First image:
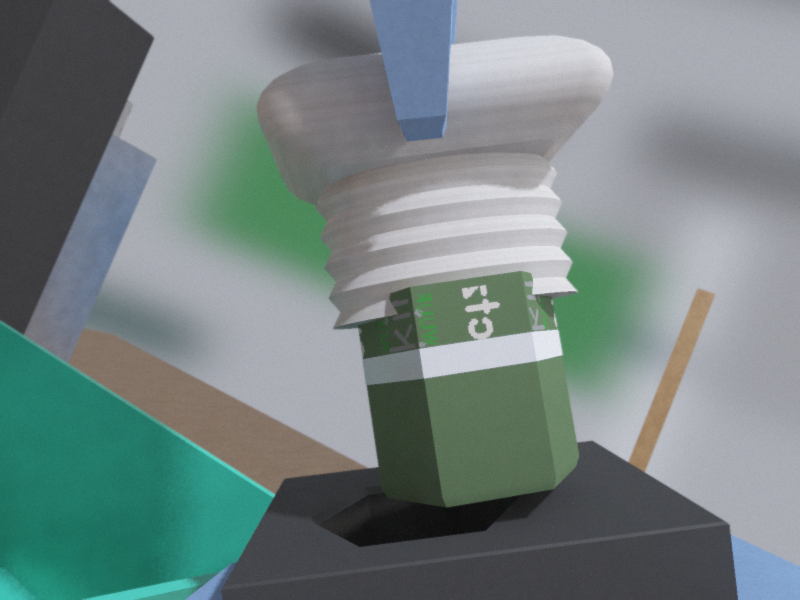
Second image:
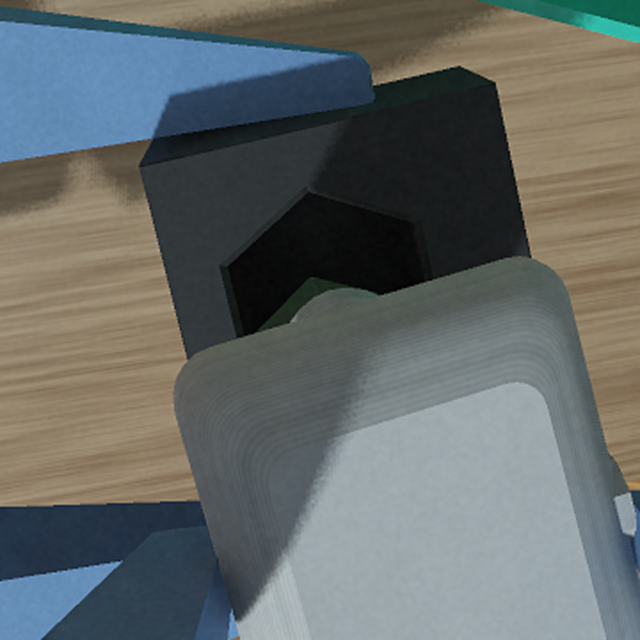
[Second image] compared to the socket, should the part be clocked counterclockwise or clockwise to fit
clockwise
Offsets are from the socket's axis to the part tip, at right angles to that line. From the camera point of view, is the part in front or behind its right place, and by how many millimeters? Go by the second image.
Behind, 9.8 mm
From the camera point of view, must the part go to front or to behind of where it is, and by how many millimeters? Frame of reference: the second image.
To front, 9.8 mm
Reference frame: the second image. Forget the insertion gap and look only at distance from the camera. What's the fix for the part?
Move it toward the camera.
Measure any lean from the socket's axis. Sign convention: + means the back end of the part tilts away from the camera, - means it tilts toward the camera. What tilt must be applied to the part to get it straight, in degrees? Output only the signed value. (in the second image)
+2
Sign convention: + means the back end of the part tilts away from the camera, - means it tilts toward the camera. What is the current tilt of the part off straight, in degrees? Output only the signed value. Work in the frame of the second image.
-2
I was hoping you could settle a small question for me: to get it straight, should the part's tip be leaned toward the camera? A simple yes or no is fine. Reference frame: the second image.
Yes
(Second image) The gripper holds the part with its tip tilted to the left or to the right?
The tip is tilted to the left.
